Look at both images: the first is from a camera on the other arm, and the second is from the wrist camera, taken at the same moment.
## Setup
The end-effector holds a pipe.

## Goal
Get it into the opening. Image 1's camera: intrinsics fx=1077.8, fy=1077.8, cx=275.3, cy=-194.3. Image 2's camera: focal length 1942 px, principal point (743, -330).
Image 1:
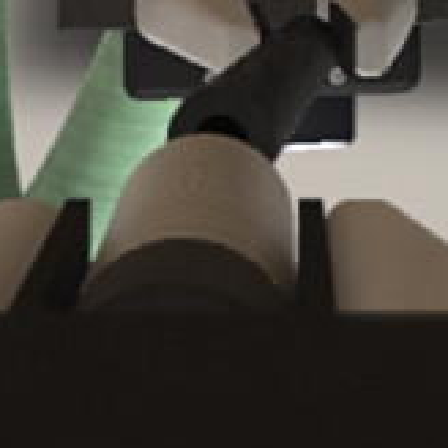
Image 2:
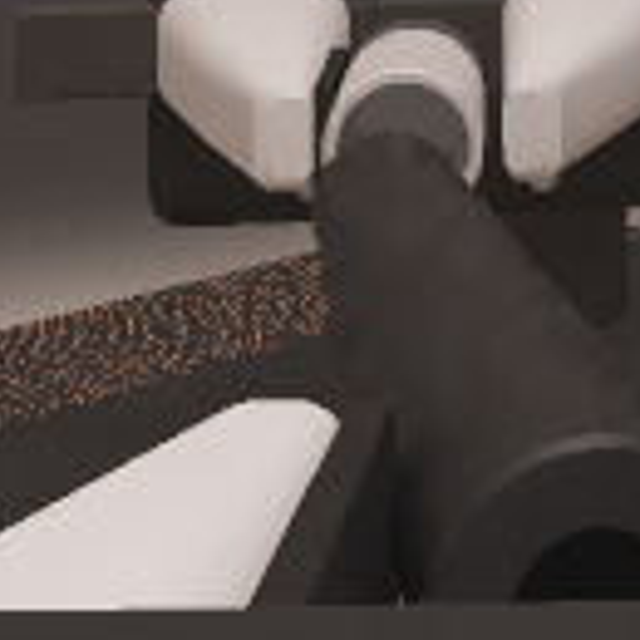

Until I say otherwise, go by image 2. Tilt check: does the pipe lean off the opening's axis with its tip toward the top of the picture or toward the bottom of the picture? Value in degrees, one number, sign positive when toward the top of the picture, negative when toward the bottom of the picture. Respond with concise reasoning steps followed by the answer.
Tip at (387, 207)
50 mm back along its center line: (440, 311)
If it were straight, that would be at (347, 398)
The difference has a component of 79.0 px toward the top of the picture
At about 14.27 px/mm, that's 79.0 / 14.27 = 5.5 mm
Its tail end leans asin(5.5 / 50) = 6° that way, so its tip points toward the bottom of the picture
Answer: -6
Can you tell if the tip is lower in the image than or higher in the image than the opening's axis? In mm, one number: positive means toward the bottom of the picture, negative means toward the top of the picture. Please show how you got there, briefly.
Tip at (387, 207), opening at (403, 149)
Gap along the axis ≈ 30.2 mm
Pushed straight in, it lands at (402, 134)
Its miss has a component of 14.9 px toward the top of the picture
Scale that way ≈ 9.04 px/mm
Offset = 14.9 / 9.04 = 1.6 mm
Answer: -1.6
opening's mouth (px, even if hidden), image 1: (205, 222)
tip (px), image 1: (220, 143)
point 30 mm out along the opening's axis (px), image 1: (220, 130)
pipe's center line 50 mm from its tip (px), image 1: (272, 85)
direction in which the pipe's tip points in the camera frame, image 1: [-0.13, -0.11, -0.99]
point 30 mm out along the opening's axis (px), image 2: (388, 223)
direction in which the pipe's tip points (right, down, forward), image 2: [-0.25, 0.12, 0.96]
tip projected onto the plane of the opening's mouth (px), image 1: (204, 239)
